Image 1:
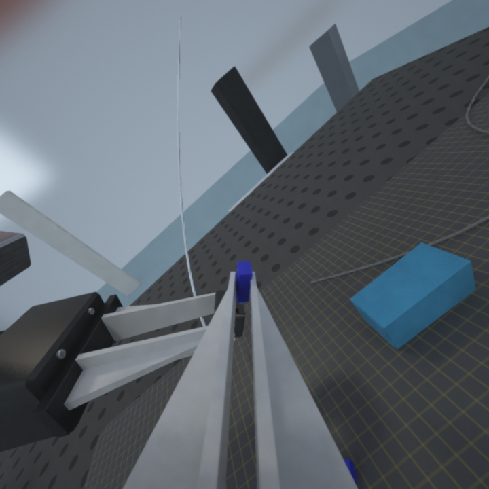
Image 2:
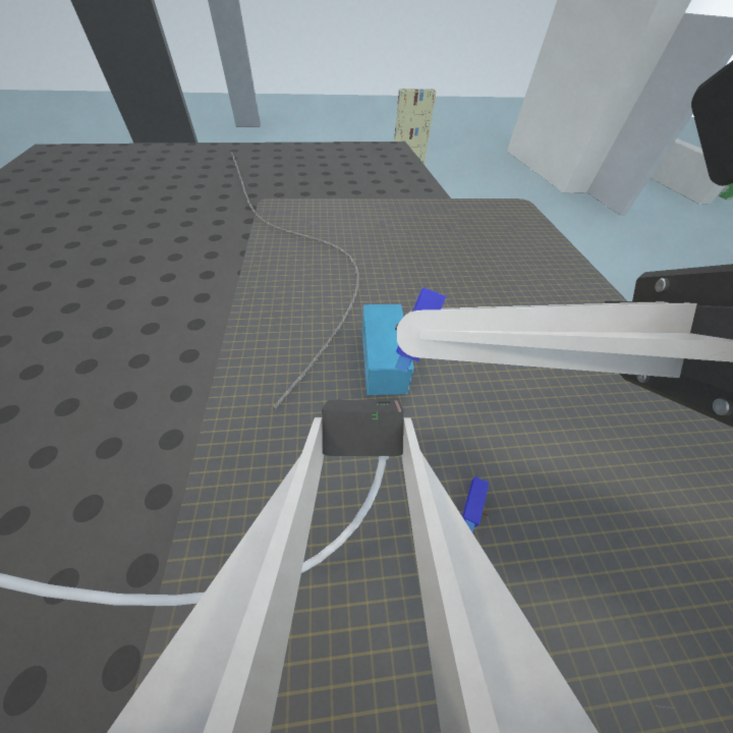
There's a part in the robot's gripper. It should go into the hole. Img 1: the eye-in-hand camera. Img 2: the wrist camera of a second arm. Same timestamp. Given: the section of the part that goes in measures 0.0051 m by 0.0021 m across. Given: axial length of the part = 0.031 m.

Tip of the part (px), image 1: (241, 300)
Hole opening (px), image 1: (237, 310)
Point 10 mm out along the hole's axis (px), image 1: (238, 297)
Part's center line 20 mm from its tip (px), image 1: (243, 280)
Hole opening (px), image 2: (384, 402)
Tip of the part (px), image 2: (401, 370)
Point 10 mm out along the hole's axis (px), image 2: (384, 376)
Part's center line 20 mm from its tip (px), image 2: (422, 320)
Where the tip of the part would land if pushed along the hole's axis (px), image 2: (400, 402)
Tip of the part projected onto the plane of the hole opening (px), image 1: (239, 317)
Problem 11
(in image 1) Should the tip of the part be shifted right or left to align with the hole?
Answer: Left
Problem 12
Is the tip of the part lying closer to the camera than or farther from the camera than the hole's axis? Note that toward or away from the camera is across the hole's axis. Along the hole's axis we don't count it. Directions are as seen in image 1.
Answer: Closer
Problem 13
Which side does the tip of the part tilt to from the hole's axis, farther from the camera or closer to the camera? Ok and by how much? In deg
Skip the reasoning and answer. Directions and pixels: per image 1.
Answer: 21.7 degrees farther
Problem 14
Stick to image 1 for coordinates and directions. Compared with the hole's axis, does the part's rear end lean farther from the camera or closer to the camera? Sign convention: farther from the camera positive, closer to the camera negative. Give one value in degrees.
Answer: -21.7
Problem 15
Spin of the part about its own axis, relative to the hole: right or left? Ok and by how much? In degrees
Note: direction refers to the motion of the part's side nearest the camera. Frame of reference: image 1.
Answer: Hard to tell from this view: probably between 18.0 degrees left and 11.0 degrees right. A closer look or another angle would help.
